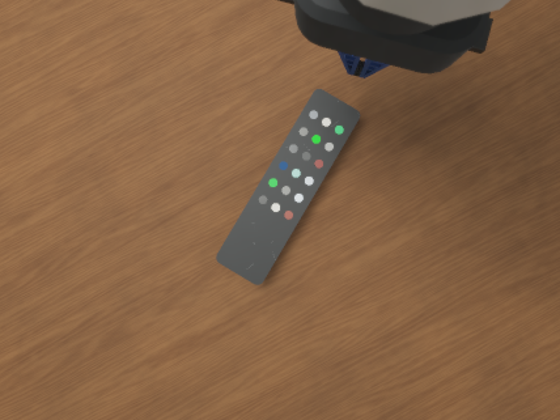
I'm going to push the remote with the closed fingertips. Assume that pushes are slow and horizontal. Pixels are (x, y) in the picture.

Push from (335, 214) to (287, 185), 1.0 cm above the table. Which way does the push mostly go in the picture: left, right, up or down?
left

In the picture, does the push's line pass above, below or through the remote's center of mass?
Through it

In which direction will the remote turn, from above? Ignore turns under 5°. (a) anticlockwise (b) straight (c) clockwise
b
